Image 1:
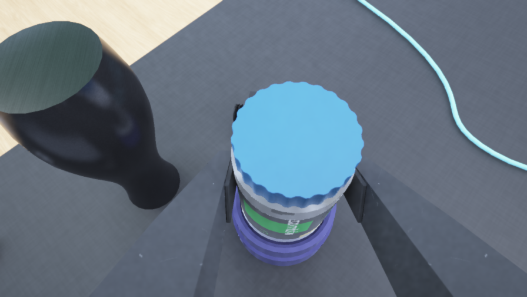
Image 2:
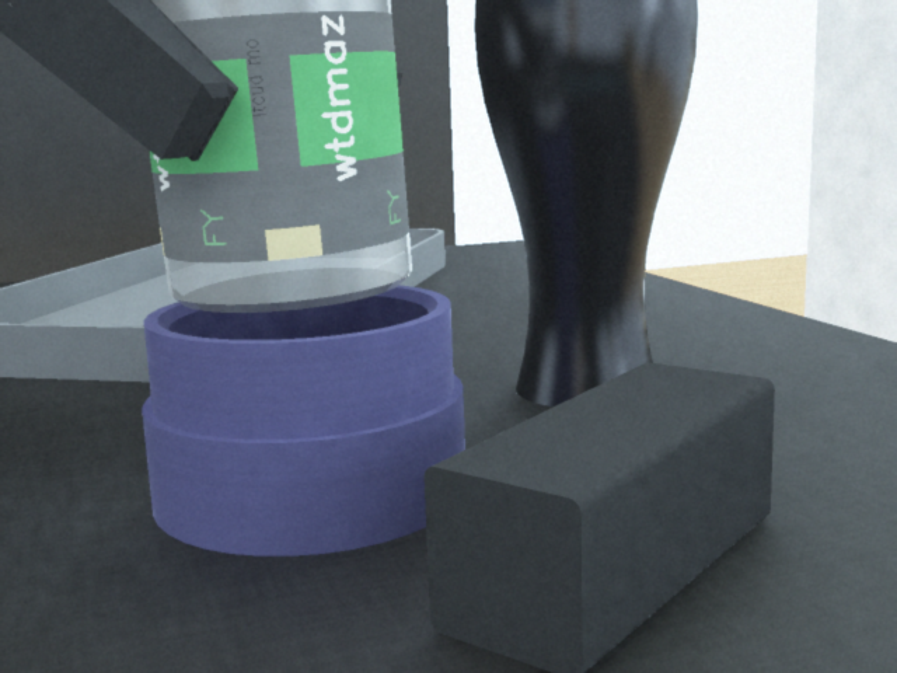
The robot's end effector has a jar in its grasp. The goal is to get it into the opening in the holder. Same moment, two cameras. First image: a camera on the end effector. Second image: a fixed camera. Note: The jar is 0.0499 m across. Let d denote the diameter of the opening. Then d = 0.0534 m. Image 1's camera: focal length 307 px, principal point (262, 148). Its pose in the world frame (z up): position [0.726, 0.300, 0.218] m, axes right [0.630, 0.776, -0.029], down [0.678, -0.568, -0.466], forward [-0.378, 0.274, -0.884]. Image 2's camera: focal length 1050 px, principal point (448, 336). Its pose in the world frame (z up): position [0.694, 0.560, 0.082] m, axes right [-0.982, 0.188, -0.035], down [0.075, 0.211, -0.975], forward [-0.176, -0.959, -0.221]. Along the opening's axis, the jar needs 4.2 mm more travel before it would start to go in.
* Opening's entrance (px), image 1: (283, 198)
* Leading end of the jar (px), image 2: (293, 288)
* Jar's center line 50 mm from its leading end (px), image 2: (266, 38)

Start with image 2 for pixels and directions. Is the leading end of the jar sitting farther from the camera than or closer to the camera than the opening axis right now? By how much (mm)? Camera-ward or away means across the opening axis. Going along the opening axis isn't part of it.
Farther, 1 mm

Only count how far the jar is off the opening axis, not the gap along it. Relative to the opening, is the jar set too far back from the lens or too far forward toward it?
Too far back from the lens, 1 mm.
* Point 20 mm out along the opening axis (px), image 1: (284, 186)

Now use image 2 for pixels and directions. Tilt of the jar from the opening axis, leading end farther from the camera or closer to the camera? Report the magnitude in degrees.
Farther, 0.4°

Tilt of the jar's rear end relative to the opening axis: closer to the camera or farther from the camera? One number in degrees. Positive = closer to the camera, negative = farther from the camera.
0.4
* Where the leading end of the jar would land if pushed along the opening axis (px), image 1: (283, 201)
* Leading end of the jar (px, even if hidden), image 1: (283, 198)
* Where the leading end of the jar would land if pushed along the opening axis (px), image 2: (294, 308)
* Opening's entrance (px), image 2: (299, 308)
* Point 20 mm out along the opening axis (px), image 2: (293, 212)

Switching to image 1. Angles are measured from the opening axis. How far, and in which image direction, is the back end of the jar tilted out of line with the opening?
1.8° to the right

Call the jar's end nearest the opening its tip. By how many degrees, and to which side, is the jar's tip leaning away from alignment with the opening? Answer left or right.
1.8 degrees, left

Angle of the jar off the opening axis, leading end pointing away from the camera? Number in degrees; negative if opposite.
1.3
